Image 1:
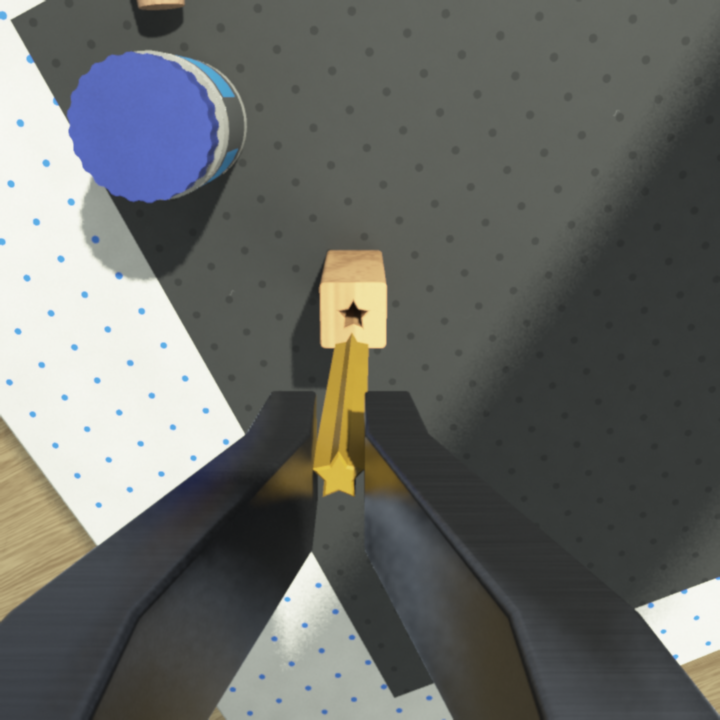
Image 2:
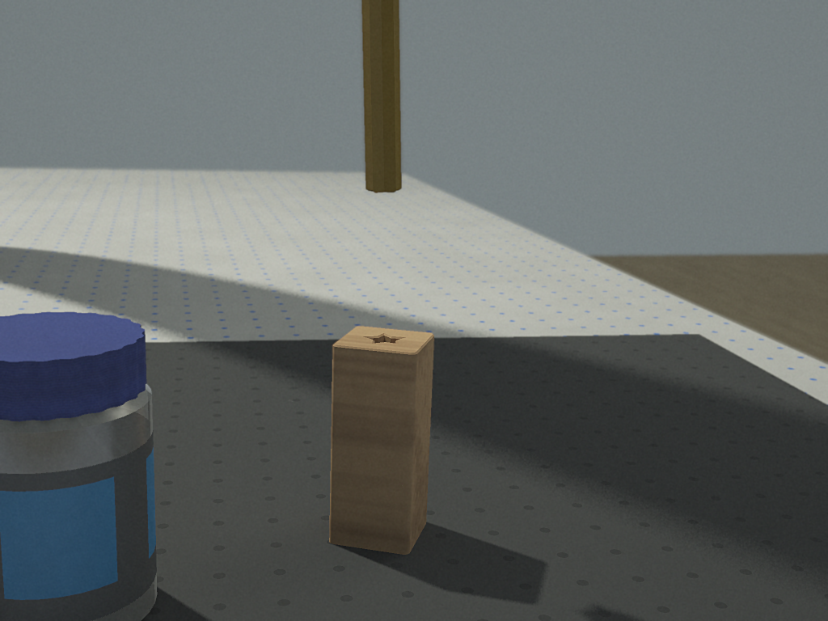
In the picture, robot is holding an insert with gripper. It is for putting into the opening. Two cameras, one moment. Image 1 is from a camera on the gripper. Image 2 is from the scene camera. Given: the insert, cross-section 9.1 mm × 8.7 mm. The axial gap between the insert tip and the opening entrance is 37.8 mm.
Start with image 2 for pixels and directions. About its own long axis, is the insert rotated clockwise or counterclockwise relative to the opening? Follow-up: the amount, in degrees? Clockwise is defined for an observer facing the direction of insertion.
0°
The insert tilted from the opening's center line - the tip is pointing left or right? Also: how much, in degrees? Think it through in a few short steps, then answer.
Tip at (383, 191)
30 mm back along its center line: (381, 67)
If it were straight, that would be at (387, 67)
The difference has a component of 5.8 px left
At about 4.14 px/mm, that's 5.8 / 4.14 = 1.4 mm
Its tail end leans asin(1.4 / 30) = 3° that way, so its tip points right
So: Right, 3°
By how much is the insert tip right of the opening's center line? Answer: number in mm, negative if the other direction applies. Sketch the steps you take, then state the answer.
Tip at (383, 191), opening at (384, 338)
Gap along the axis ≈ 37.8 mm
Pushed straight in, it lands at (379, 338)
Its miss has a component of 5.2 px left
Scale that way ≈ 3.89 px/mm
Offset = 5.2 / 3.89 = 1.3 mm
So: -1.3
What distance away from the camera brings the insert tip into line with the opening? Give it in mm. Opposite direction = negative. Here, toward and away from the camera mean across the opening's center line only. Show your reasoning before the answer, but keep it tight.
Image 2: tip at (383, 191), opening at (384, 338)
Image 1: tip at (351, 348), opening at (353, 316)
Let g be the gap along the axis, d the offset away from image 2's camera, and s the offset to the right in image 2
s ≈ -1.3 mm
In image 2 it looks 36.6 mm out along the axis: 0.97 g + 0.26 d = 36.6
In image 1 it looks -0.1 mm across the axis (right is positive): 0.96 d + 0.3 s = -0.1
Solving: g = 37.7 mm, d = 0.3 mm
So: -0.3
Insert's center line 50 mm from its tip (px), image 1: (345, 413)
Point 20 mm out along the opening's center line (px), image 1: (352, 334)
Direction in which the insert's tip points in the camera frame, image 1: [0.02, -0.29, 0.96]
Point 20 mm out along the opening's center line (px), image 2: (387, 262)
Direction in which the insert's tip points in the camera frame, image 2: [0.01, 0.97, 0.24]
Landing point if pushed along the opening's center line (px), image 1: (353, 311)
